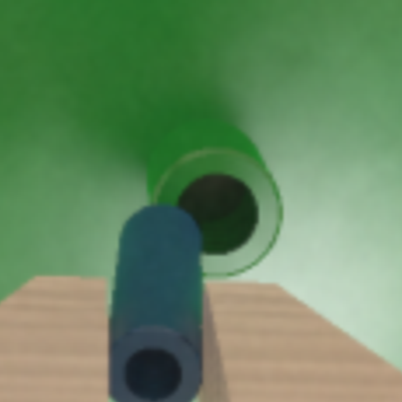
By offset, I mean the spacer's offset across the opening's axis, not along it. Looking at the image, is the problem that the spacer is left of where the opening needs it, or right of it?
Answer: It's left of it.
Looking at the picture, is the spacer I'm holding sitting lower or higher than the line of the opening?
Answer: lower
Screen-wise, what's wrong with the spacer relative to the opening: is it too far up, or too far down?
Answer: It's too far down on the screen.
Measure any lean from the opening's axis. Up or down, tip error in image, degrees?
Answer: Up 6°
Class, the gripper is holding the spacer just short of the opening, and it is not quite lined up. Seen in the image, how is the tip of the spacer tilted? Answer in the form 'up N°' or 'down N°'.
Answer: up 6°
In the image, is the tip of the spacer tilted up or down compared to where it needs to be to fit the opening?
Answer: up
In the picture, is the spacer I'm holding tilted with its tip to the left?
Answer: No
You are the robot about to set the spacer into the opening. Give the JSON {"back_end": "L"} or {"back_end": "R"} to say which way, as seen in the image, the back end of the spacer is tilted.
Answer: {"back_end": "L"}
